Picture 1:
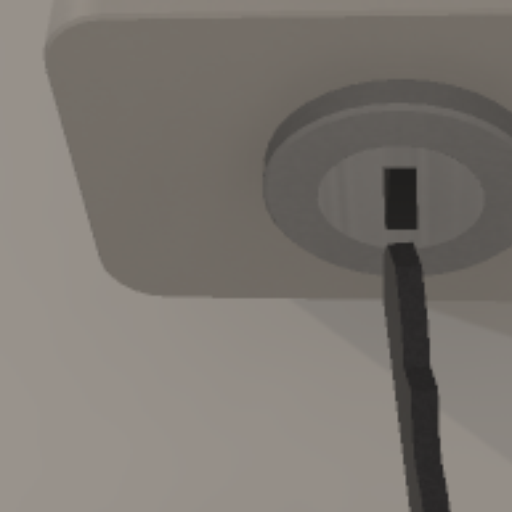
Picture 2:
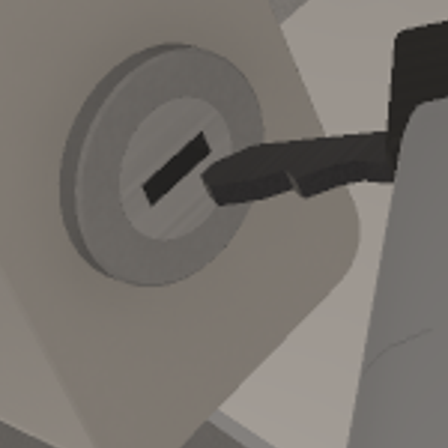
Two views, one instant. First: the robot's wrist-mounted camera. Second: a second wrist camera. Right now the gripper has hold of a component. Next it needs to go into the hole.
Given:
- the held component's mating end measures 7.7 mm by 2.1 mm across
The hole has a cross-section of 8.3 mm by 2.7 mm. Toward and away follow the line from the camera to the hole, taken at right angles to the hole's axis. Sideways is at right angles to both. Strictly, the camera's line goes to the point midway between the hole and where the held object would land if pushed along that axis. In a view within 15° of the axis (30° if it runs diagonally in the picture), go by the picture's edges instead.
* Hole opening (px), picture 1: (400, 199)
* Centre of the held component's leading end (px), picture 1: (398, 248)
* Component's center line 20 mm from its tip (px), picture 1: (428, 482)
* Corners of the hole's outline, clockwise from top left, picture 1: (382, 167), (416, 167), (417, 229), (385, 229)
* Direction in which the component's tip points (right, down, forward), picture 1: [-0.09, -0.97, 0.21]
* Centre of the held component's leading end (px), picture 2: (211, 178)
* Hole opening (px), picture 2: (176, 168)
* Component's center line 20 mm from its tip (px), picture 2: (378, 162)
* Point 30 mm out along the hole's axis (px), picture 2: (404, 242)
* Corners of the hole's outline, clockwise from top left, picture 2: (140, 185), (201, 130), (211, 151), (151, 207)
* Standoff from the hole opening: 5 mm
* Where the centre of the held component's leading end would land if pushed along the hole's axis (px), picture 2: (177, 167)
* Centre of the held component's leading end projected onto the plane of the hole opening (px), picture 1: (401, 199)
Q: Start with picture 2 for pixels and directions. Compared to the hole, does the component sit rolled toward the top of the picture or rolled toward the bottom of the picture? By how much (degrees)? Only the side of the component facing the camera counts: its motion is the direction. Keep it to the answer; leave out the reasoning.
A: Up, 9°
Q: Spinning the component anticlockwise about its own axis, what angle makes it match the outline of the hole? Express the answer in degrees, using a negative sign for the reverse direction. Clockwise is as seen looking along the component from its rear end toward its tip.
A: 9
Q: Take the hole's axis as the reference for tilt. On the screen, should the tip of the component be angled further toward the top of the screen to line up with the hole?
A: Yes
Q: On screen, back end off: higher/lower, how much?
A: Higher, 17°
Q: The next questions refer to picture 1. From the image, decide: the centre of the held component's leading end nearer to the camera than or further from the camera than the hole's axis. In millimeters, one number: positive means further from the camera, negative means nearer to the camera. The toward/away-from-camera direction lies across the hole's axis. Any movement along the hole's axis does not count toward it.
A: 0
